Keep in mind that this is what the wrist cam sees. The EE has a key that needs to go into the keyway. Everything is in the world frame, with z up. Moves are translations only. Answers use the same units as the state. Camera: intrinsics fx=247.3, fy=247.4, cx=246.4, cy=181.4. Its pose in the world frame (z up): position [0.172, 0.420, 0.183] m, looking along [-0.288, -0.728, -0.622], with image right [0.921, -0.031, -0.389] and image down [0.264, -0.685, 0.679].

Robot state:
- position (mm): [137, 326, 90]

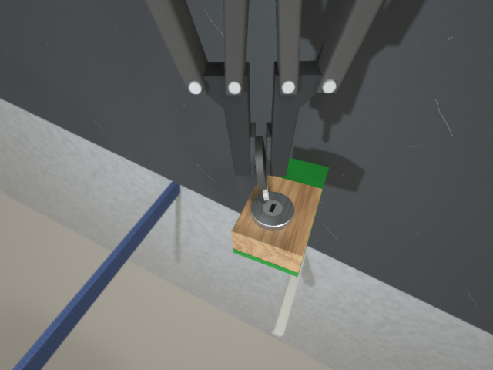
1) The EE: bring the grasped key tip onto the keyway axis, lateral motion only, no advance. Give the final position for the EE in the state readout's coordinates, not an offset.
[141, 326, 87]
